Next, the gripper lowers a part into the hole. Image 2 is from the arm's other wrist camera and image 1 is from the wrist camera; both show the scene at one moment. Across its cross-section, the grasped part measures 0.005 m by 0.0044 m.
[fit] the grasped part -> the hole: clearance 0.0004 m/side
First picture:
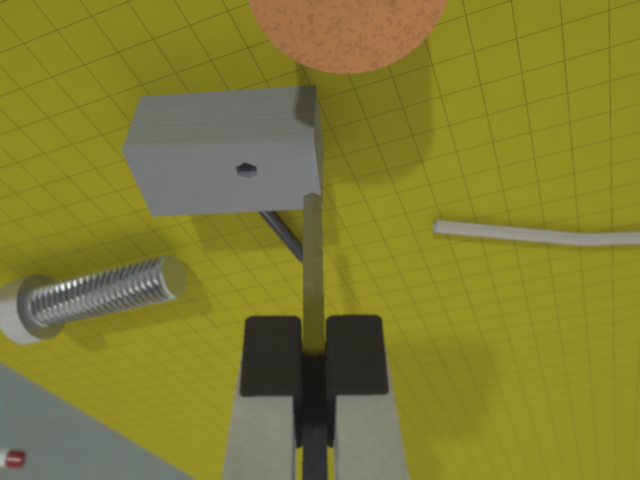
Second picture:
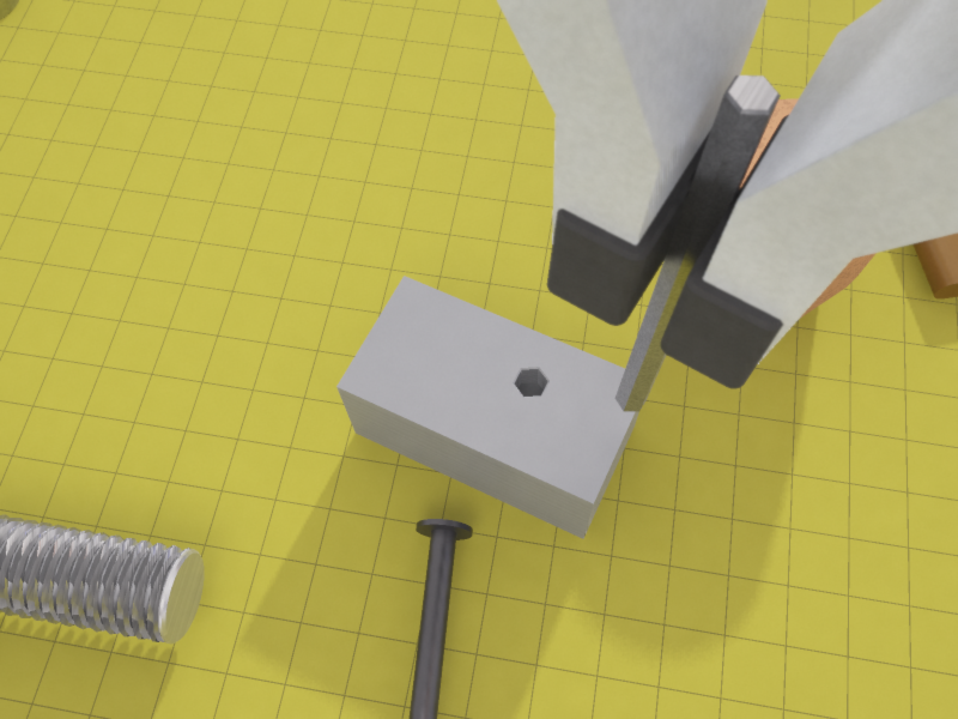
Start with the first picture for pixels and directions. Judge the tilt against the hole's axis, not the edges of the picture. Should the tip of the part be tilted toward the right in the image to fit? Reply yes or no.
yes

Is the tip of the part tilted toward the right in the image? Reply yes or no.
no

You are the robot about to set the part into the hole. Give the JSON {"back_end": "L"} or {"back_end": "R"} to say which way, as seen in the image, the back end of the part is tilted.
{"back_end": "R"}

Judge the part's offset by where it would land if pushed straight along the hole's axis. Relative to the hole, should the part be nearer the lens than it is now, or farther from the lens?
Farther

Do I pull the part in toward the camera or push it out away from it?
Push it out away from the camera, 3.2 mm.

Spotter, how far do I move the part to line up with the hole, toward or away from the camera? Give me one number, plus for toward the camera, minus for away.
-3.2 mm

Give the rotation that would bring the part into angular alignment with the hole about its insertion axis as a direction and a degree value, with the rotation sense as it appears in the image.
anticlockwise 5 deg

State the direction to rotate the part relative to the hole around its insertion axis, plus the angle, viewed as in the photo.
counterclockwise, 5°

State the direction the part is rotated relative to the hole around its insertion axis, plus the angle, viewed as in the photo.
clockwise, 5°

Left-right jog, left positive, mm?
16.8 mm
